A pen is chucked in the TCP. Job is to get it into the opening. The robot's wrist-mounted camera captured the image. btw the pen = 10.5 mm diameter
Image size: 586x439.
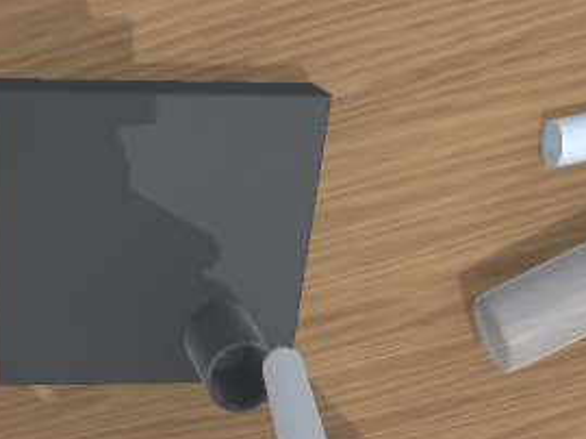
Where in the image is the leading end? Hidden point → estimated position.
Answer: [277, 346]

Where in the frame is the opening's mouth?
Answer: [242, 377]

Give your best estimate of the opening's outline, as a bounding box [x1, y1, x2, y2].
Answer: [211, 347, 273, 406]

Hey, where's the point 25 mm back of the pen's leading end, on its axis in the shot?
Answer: [287, 385]

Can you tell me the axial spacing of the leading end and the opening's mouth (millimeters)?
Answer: 11.8

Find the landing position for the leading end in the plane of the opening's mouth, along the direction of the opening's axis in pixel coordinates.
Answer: [266, 330]

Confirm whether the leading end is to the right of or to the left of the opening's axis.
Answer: Right

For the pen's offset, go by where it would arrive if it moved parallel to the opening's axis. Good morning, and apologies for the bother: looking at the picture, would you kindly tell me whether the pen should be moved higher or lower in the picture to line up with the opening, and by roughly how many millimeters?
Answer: Lower, by 13.7 mm

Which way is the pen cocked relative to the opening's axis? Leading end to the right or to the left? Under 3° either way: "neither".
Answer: Right

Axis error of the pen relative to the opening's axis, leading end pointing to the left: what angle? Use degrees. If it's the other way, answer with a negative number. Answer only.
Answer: -8

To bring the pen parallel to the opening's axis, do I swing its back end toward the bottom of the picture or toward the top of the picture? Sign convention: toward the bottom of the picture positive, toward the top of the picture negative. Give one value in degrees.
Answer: -2

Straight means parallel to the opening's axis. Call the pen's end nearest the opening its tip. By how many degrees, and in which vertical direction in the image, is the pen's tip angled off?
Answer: 2° up
